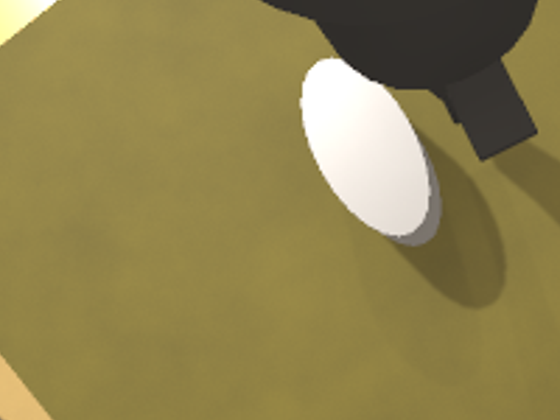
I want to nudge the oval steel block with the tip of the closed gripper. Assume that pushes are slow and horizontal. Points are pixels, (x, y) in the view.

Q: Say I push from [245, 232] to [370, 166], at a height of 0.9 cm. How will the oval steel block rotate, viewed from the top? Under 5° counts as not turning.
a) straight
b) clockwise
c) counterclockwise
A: a
